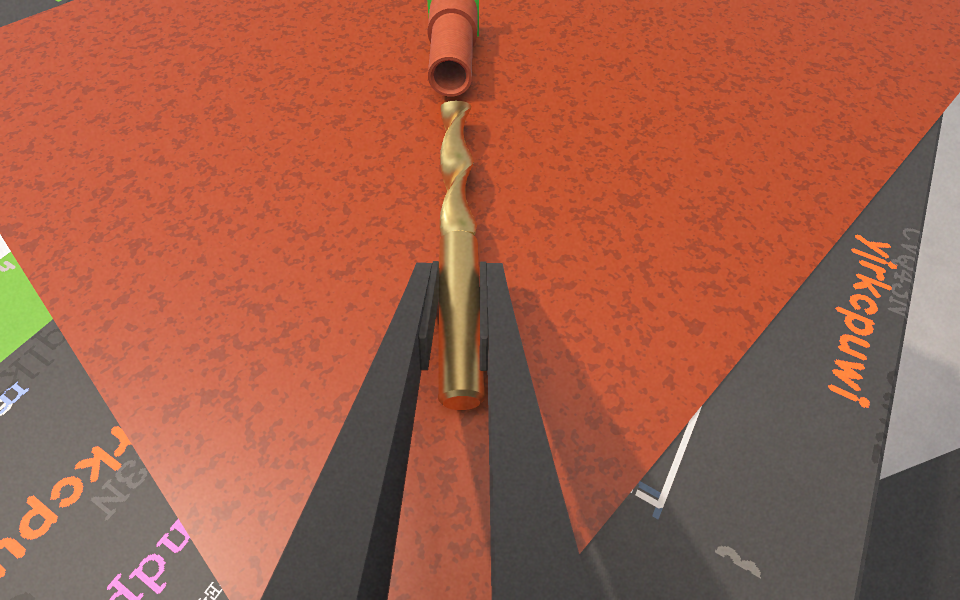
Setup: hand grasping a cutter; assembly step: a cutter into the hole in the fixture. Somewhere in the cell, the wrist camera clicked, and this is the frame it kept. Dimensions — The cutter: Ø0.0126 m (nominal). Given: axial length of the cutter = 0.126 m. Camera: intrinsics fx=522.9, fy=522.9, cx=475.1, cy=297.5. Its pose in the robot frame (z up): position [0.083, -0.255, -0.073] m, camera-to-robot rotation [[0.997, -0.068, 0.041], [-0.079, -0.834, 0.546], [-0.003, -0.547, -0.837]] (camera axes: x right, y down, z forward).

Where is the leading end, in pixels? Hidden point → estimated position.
(455, 106)
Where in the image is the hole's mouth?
(449, 77)
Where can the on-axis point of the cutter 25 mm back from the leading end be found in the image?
(456, 148)
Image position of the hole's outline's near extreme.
(450, 62)
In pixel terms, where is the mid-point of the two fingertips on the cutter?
(459, 275)
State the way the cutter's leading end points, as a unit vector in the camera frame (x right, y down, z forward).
[-0.03, -0.83, 0.55]
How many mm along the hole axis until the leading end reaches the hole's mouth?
15.7 mm
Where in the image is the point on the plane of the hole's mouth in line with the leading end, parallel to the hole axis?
(457, 82)
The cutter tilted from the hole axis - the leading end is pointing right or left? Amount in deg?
2° left
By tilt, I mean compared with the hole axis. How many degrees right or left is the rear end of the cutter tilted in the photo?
2° right.
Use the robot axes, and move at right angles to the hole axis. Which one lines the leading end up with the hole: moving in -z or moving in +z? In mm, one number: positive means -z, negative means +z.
-2.5
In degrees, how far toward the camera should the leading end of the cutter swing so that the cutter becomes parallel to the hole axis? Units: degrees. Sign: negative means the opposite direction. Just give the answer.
0
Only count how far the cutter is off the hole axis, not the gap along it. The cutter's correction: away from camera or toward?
Toward the camera.
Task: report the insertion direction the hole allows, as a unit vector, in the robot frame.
[0.09, 1.00, 0.00]
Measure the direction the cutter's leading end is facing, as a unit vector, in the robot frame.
[0.05, 1.00, 0.00]
